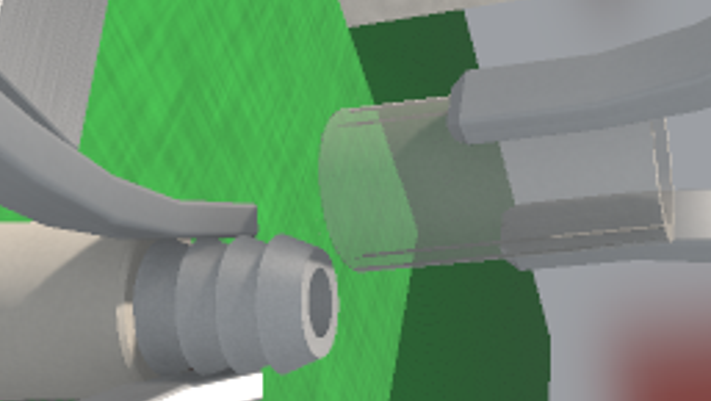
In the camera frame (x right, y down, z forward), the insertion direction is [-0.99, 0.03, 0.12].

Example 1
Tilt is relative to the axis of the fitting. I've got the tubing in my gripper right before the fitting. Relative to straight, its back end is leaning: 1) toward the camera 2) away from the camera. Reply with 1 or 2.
1

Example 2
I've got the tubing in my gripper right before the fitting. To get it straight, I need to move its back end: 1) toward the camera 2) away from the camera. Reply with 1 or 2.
2

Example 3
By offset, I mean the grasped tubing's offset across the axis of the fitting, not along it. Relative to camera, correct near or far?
Near

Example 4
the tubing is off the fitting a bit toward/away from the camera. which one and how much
away, 9.9 mm

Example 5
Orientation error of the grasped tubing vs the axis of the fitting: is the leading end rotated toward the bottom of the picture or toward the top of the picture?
down
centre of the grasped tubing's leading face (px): (351, 191)
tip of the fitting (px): (320, 302)
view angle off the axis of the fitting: 71°
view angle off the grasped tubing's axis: 68°
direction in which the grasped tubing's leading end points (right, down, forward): [-0.98, 0.10, 0.20]
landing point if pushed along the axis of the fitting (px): (343, 191)
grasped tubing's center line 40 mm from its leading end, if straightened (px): (659, 178)
